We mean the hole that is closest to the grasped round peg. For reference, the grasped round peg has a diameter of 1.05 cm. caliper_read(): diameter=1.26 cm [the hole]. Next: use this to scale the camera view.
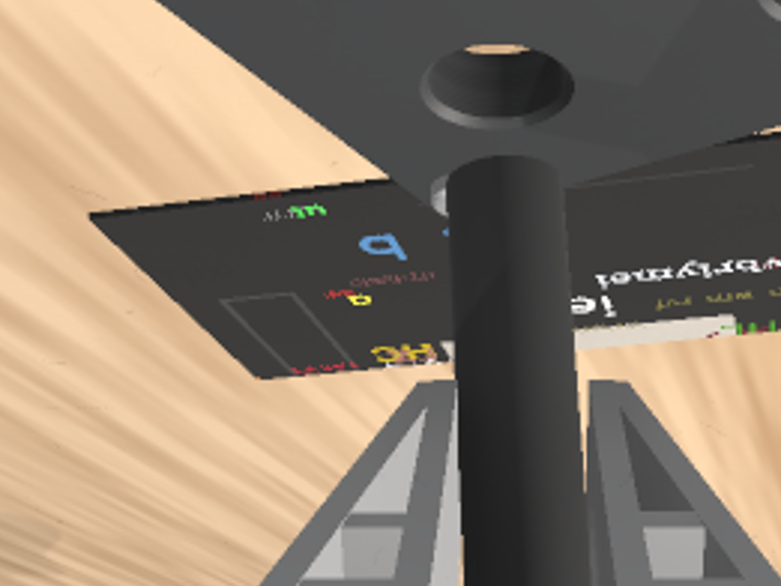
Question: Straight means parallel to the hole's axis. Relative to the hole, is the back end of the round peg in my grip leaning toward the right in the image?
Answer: Yes

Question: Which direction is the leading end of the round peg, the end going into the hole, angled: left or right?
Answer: left
